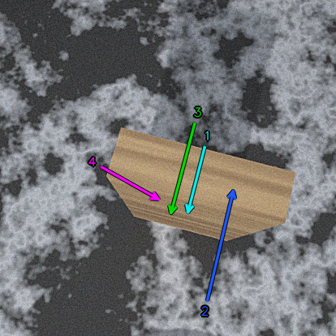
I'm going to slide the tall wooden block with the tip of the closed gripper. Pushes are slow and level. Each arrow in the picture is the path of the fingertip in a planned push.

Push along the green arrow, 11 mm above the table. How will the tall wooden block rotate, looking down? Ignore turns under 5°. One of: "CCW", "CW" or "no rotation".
CCW

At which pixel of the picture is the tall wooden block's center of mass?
[189, 201]

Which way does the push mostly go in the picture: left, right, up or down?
down

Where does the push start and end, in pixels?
From [194, 123] to [171, 213]
